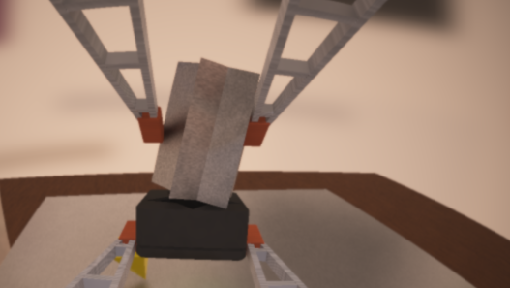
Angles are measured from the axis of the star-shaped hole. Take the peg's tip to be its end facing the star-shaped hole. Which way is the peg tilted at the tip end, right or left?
Left
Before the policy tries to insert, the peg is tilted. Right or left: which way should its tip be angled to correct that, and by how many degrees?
Right, 11 degrees
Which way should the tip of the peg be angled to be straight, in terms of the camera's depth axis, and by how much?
Toward the camera, 4°
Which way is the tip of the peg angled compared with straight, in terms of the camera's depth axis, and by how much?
Away from the camera, 4°
